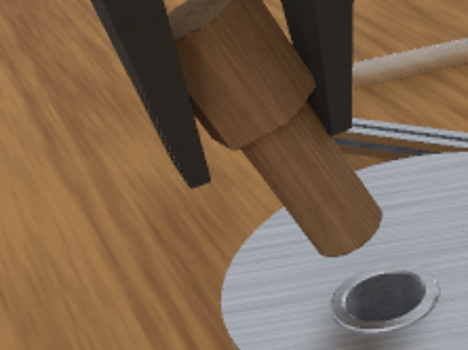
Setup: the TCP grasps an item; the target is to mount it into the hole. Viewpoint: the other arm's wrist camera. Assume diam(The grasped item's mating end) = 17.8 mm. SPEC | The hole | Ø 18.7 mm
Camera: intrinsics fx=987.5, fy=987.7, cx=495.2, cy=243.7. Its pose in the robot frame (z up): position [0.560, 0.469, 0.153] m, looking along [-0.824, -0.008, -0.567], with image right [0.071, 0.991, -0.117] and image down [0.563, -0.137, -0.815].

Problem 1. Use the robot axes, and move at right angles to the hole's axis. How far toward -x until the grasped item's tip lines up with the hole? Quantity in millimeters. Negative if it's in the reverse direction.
-11.5
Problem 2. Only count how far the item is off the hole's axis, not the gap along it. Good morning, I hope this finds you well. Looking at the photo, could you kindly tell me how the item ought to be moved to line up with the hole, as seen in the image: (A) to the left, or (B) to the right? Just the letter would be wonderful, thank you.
B
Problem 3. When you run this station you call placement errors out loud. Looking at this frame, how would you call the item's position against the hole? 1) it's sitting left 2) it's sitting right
1
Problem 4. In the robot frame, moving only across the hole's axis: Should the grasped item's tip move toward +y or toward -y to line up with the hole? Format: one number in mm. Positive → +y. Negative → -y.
6.0
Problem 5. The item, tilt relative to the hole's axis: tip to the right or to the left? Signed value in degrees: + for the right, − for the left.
19
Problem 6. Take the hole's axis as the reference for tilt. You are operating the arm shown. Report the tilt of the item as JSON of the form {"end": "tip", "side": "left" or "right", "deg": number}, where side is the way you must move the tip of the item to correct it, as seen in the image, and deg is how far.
{"end": "tip", "side": "left", "deg": 19}
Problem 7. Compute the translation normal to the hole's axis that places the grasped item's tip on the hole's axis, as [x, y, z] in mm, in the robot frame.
[11.5, 6.0, 0.0]
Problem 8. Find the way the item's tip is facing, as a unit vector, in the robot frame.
[-0.02, 0.33, -0.94]
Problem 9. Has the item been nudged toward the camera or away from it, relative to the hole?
Away from it
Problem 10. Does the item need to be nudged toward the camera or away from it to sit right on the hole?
Toward it
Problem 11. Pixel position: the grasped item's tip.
[351, 233]
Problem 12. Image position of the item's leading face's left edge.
[323, 249]
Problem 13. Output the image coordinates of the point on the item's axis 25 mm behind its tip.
[294, 152]
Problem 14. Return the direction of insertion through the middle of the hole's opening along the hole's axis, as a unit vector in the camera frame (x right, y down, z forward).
[0.12, 0.82, 0.57]
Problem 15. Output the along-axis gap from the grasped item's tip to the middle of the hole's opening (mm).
10.7
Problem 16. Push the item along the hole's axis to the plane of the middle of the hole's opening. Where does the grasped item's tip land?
[360, 269]
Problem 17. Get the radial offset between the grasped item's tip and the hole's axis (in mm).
13.0
